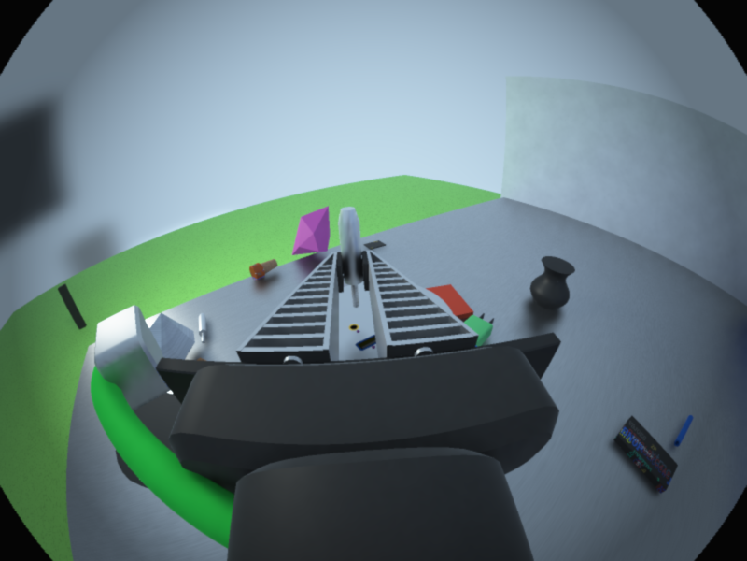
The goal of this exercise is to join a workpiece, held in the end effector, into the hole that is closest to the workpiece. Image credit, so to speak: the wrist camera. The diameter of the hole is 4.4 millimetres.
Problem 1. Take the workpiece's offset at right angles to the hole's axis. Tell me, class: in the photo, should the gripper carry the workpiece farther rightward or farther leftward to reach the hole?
It should carry it farther leftward.
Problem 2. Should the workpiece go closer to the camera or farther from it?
Closer
